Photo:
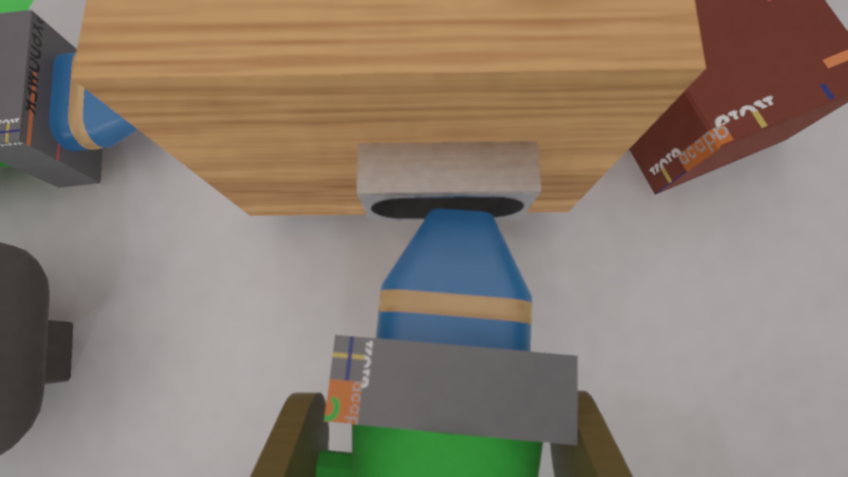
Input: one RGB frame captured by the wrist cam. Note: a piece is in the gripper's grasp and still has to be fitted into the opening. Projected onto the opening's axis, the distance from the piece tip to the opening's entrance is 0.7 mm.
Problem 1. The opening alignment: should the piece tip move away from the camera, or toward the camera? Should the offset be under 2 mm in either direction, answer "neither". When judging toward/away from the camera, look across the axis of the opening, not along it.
neither
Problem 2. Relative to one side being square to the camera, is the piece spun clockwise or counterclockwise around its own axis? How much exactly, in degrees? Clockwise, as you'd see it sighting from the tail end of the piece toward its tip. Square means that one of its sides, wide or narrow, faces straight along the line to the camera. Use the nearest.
clockwise, 1.7°
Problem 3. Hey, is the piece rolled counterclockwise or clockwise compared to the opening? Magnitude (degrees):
counterclockwise, 0.8°
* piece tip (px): (461, 214)
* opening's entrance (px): (447, 208)
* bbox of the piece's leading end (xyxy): [429, 208, 492, 219]
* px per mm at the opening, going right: 5.7
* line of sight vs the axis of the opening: 72.3°
